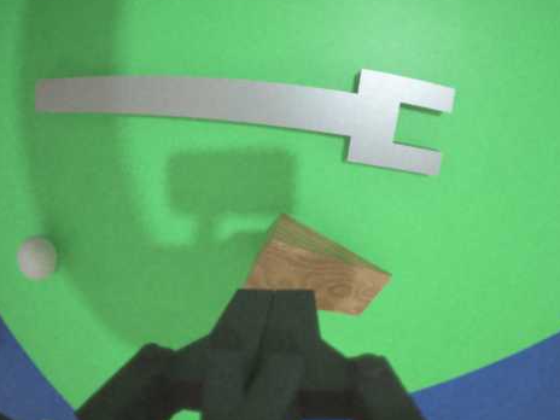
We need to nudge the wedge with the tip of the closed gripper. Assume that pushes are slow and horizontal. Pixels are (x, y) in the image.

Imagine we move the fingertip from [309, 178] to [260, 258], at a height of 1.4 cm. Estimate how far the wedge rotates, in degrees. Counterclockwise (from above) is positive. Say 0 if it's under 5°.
41

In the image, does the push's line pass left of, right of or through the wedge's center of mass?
Left of it

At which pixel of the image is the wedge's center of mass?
[306, 269]

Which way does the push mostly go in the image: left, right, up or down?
down
